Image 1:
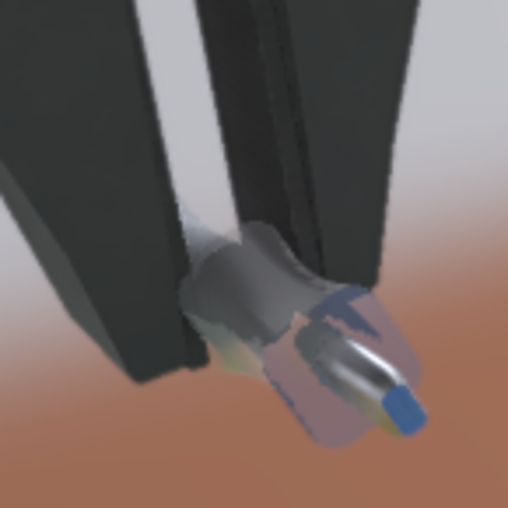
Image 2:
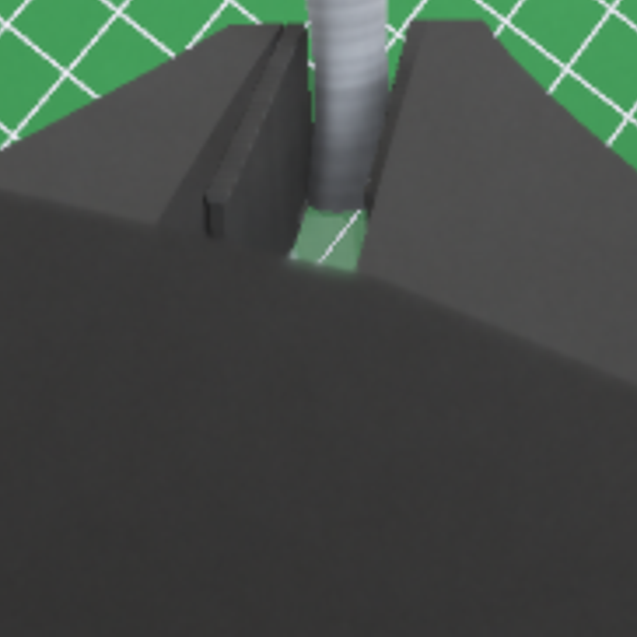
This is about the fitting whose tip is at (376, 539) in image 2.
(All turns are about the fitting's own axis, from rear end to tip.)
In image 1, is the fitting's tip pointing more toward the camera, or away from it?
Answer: Toward

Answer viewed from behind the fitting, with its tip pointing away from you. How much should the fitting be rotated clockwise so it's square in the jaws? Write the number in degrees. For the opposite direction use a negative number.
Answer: -18.4

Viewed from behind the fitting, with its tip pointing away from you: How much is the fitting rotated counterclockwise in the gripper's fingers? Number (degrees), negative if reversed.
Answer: -18.4
